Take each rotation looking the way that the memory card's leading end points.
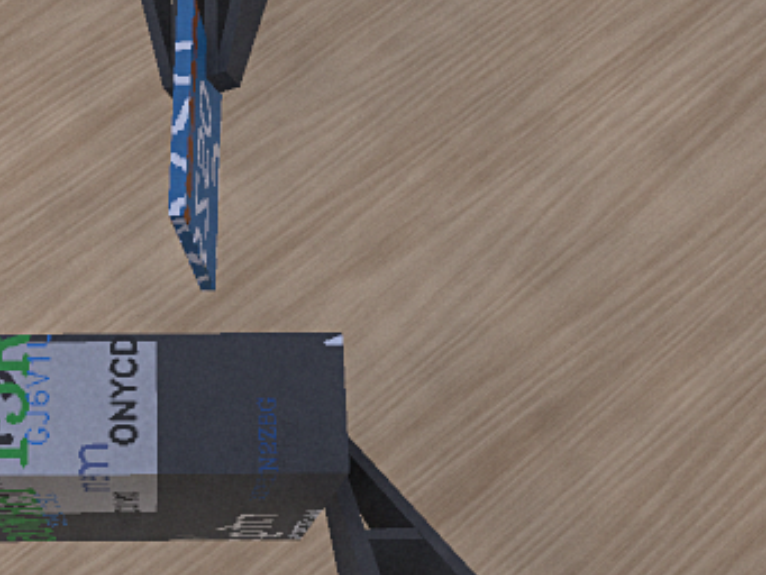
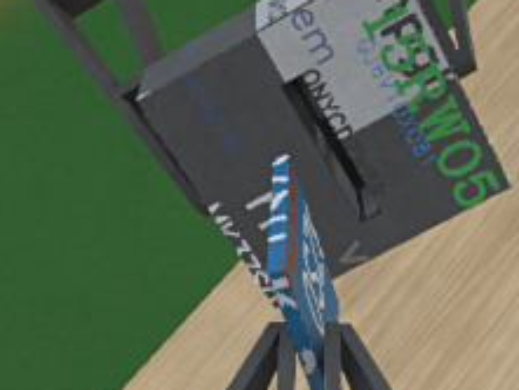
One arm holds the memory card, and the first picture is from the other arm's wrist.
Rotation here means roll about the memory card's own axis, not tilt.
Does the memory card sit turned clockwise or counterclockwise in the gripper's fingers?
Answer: Counterclockwise
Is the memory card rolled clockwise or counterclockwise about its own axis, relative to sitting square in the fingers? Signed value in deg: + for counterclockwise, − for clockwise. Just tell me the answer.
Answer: 17
